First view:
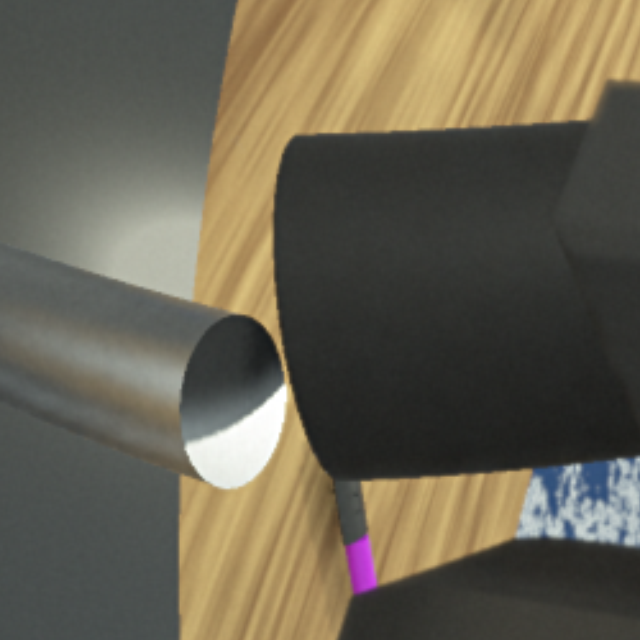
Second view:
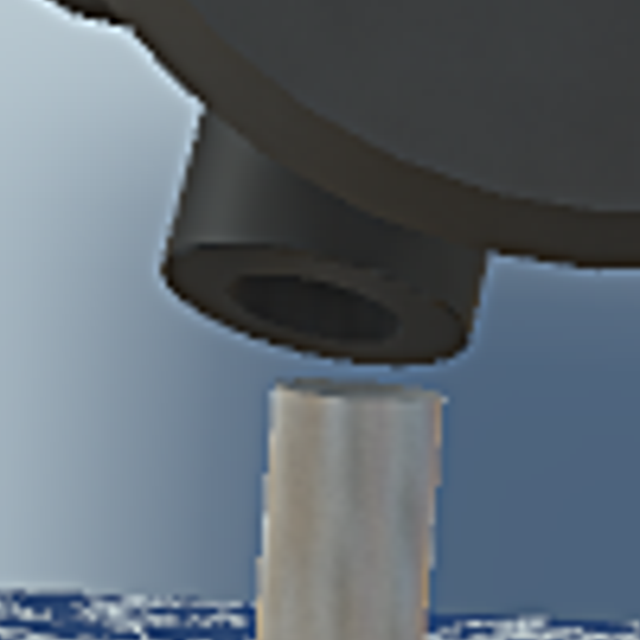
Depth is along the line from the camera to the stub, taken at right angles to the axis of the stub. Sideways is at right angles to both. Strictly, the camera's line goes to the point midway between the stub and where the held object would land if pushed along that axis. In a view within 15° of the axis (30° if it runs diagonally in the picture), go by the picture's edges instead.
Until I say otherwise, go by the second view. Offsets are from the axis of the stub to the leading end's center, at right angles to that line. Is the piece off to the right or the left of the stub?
It's off to the left.
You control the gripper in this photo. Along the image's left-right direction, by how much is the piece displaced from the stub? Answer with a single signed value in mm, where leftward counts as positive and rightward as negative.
+3.7 mm
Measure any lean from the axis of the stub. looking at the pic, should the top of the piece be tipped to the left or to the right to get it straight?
left
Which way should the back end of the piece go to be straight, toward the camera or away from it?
Toward the camera, by 24°.
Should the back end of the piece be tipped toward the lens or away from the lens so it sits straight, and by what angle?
Toward the lens, 24°
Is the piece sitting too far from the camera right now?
Yes
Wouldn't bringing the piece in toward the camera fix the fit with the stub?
Yes
